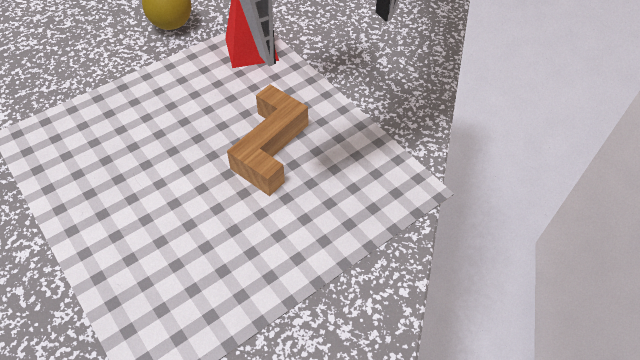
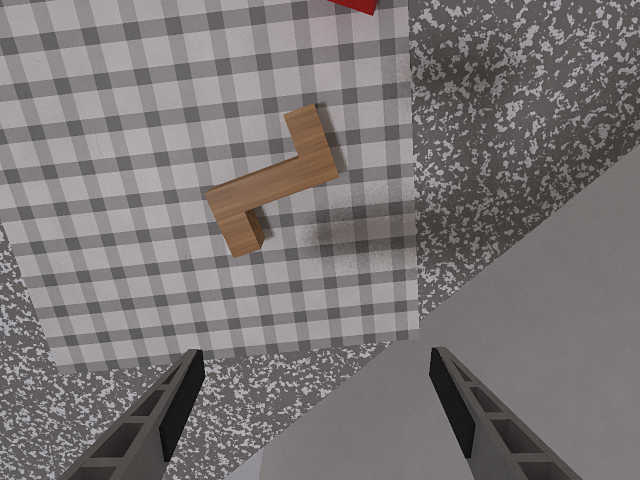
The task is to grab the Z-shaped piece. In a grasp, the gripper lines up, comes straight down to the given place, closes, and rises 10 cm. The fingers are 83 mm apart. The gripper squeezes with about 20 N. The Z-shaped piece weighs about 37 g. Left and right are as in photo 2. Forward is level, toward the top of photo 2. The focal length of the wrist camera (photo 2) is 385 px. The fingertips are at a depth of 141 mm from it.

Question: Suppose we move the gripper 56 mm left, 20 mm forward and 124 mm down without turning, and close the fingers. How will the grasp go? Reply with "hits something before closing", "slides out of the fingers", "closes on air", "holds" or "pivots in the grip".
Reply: holds
